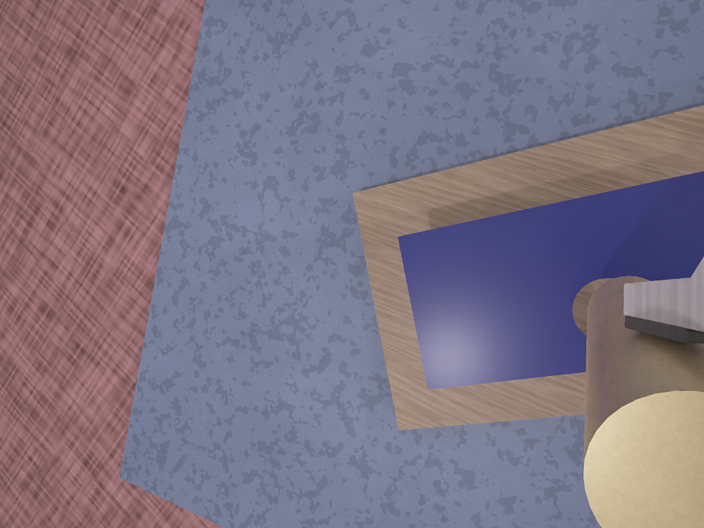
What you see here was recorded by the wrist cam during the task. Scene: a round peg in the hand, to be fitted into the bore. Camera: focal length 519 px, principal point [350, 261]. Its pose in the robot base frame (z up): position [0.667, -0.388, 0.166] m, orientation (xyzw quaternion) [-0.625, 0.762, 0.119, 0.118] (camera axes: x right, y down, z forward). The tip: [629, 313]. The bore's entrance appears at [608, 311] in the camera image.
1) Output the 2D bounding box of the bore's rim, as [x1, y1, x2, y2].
[572, 278, 645, 344]

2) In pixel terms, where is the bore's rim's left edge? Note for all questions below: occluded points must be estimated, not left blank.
[572, 309]

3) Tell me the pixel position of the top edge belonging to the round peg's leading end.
[629, 276]

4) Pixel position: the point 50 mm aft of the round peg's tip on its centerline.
[642, 349]

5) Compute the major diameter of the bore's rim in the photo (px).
73 px

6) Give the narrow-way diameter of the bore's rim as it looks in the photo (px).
65 px

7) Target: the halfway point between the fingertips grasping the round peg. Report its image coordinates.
[651, 396]

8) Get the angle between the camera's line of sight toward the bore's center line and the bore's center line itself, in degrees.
10°

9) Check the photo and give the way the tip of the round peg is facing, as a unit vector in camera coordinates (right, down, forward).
[0.42, -0.09, 0.90]

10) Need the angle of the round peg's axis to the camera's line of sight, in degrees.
11°

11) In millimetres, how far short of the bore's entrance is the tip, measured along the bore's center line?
Hard to tell when looking along the axis: roughly 27 to 52 mm. A side view would help.

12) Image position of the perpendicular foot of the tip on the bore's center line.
[621, 323]

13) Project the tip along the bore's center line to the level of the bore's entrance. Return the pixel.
[614, 303]

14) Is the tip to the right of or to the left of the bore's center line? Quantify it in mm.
Right, 2 mm

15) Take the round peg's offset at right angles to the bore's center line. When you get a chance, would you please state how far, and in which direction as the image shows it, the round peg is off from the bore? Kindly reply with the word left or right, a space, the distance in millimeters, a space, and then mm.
right 2 mm

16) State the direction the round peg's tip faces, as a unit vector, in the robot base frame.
[0.04, -0.10, -0.99]

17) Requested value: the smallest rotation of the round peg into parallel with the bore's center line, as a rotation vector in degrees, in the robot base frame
[6, 2, 0]

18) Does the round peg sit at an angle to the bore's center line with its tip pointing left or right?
Right

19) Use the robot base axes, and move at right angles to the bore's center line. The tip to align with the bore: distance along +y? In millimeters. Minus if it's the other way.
3

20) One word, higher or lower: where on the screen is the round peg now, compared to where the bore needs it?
higher

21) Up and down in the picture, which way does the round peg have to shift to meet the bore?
Down

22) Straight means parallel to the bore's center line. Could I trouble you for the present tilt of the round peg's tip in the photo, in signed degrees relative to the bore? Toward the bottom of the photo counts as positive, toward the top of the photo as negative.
-3°

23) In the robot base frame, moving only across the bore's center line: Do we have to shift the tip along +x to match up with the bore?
No

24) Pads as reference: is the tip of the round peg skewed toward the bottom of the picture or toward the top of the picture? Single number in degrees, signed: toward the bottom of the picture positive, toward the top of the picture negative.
-5
